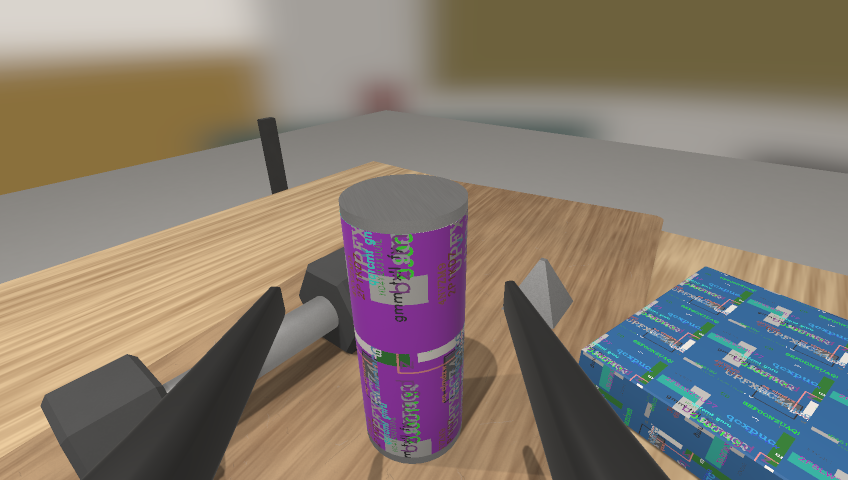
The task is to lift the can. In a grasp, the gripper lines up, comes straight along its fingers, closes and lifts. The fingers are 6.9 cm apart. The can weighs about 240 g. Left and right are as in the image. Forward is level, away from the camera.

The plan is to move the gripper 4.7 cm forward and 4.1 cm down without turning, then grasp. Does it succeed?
Yes

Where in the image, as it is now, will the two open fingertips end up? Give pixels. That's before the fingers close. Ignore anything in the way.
[330, 313] and [481, 309]
